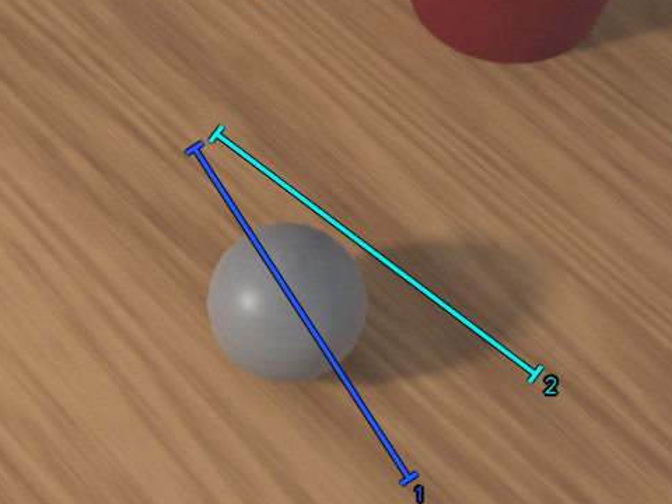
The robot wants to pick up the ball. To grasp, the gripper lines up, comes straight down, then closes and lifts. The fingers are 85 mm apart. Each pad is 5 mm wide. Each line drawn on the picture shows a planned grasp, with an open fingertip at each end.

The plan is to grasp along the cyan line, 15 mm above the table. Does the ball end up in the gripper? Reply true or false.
false
